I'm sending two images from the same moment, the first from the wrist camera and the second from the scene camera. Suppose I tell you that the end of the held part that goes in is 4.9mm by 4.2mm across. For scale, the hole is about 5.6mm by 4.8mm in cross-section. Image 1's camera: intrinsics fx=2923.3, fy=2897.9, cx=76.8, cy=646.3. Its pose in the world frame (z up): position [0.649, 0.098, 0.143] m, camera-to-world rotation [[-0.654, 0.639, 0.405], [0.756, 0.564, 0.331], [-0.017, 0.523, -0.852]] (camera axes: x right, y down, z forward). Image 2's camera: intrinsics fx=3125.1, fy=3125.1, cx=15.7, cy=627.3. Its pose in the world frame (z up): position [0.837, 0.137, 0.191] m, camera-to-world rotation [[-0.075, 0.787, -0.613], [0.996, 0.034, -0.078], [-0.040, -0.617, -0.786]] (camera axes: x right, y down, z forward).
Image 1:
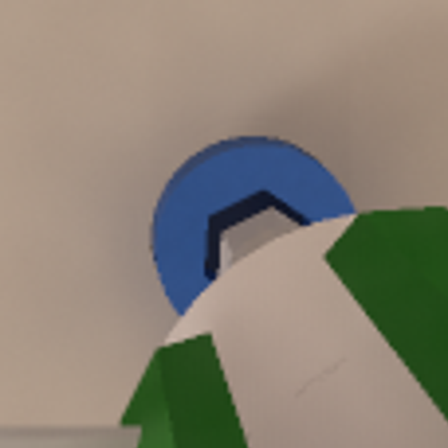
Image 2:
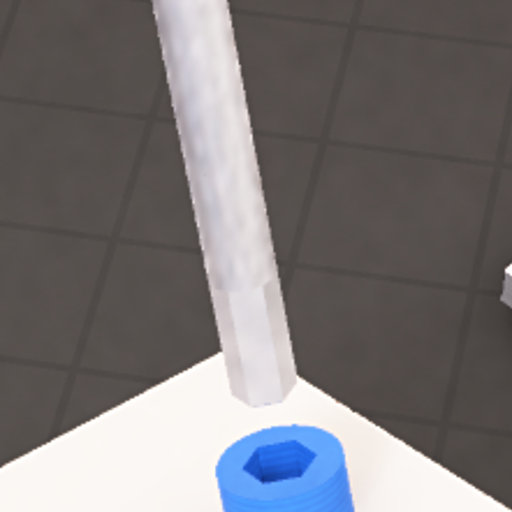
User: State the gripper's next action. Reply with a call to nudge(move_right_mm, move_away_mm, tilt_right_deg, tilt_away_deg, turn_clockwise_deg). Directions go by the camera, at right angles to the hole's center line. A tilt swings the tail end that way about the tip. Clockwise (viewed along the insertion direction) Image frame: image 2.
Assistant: nudge(0.1, -0.1, 0, 0, 0)
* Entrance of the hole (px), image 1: [258, 249]
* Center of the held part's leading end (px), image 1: [267, 261]
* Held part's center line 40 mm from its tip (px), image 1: [350, 403]
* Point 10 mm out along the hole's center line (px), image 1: [273, 273]
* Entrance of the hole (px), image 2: [279, 461]
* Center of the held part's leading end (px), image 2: [265, 391]
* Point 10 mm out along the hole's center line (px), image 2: [257, 347]
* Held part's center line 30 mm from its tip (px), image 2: [192, 16]
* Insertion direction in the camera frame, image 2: [0.21, 0.78, 0.59]
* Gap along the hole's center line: 6.1 mm
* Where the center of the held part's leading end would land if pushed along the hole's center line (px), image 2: [278, 461]
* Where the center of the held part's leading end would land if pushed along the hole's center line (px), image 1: [258, 246]
